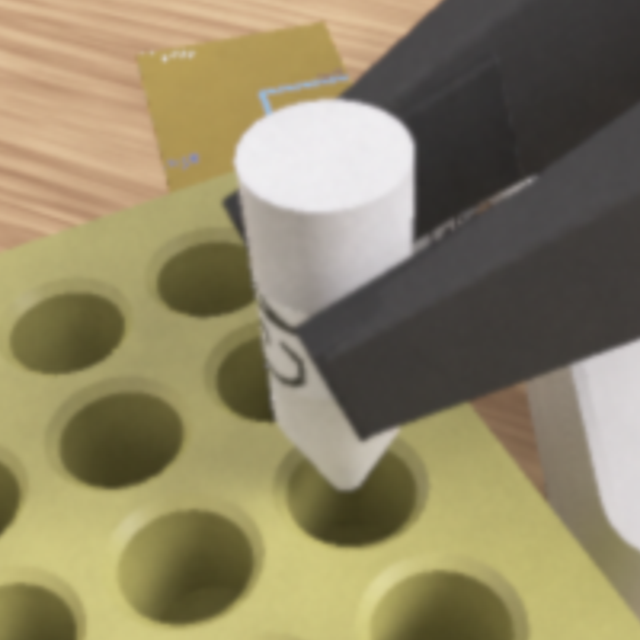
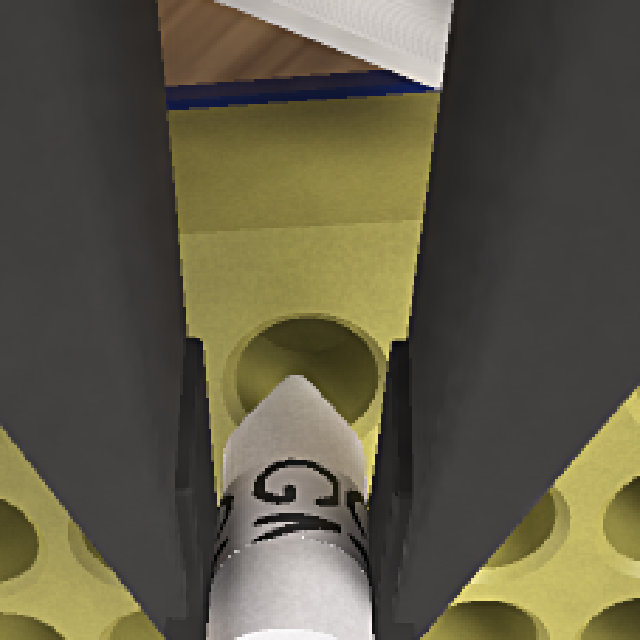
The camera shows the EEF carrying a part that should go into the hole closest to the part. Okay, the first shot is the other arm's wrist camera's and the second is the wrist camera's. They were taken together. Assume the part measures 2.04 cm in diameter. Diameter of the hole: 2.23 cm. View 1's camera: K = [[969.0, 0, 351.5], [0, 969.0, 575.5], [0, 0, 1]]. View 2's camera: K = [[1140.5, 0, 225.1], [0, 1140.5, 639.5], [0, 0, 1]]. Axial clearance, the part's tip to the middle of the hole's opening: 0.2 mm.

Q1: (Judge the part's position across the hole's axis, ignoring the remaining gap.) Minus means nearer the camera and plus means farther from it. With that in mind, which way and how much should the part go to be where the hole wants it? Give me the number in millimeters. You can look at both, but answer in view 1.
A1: -1.6 mm
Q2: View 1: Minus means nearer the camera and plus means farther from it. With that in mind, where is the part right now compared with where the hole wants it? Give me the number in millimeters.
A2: +1.6 mm
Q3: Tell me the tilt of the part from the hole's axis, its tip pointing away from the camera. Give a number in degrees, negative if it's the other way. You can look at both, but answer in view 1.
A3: 0
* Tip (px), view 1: (346, 477)
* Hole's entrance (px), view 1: (350, 485)
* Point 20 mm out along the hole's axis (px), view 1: (345, 404)
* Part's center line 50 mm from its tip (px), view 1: (329, 230)
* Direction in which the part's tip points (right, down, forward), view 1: [0.04, 0.53, 0.85]
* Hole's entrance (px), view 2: (306, 388)
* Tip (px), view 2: (295, 389)
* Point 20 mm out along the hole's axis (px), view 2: (305, 469)
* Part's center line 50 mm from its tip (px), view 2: (289, 622)
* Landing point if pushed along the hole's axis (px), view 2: (295, 388)
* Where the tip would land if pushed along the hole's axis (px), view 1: (346, 478)
